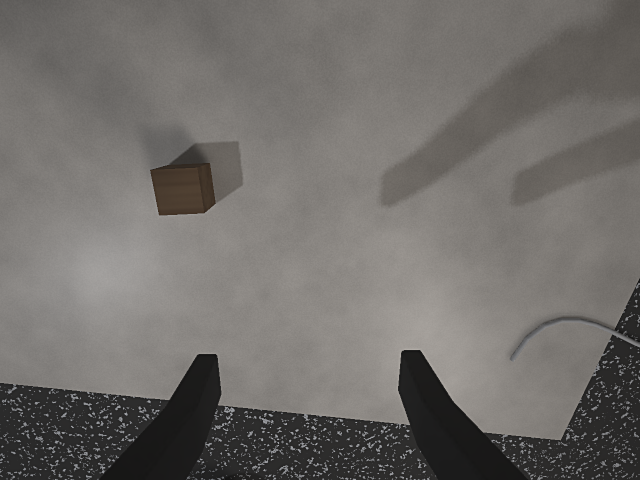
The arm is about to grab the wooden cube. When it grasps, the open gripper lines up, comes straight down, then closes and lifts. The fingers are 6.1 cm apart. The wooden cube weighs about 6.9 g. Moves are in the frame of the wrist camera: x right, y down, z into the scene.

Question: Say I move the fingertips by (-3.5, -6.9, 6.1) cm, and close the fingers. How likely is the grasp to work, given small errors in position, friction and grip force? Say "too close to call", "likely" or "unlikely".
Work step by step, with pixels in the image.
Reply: Open fingertips: (185, 194) and (304, 194)
Their height above the table: 1.6 cm
Way in: a finger hits the wooden cube at (164, 181).
Answer: unlikely
